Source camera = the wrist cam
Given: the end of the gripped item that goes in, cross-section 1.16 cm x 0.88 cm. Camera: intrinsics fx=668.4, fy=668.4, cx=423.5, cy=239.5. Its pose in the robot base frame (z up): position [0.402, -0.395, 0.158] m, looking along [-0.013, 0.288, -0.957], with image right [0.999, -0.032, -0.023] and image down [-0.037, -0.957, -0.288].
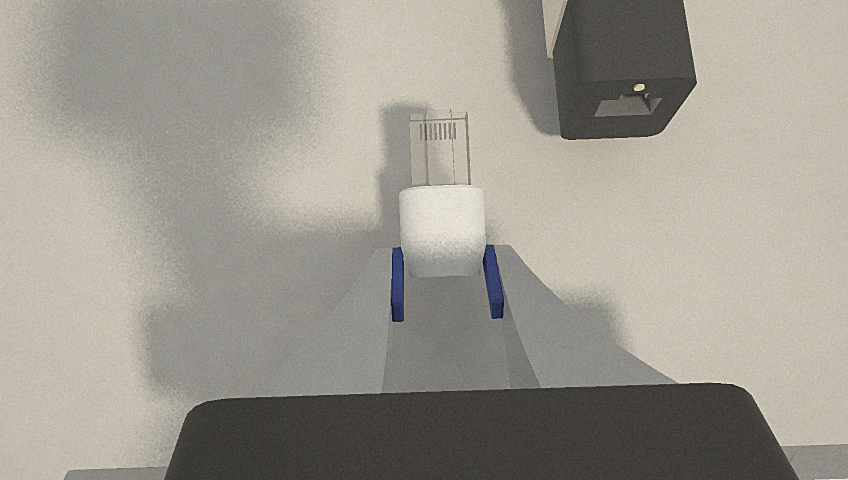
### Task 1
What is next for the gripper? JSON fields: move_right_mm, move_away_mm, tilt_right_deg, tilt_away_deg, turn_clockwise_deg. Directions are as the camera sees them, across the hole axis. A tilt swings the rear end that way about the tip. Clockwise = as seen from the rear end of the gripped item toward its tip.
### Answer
{"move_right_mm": 37.9, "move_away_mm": 7.5, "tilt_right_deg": 2, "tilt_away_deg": -12, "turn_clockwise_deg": -1}
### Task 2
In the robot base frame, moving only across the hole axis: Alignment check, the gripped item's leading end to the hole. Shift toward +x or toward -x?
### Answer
+x
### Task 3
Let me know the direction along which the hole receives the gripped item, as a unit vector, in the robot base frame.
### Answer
[0.00, 1.00, 0.00]
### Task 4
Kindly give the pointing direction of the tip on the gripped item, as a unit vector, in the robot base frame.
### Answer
[-0.01, 0.98, 0.22]
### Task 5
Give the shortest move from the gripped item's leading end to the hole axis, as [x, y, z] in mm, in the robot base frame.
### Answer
[38.6, 0.0, -0.9]
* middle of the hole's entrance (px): (627, 107)
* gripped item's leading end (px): (437, 116)
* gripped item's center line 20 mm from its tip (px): (442, 214)
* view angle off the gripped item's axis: 75°
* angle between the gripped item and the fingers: 51°
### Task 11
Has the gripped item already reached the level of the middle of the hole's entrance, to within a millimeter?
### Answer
yes
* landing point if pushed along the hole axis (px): (437, 112)
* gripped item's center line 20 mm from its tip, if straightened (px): (441, 209)
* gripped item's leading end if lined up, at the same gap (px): (627, 111)
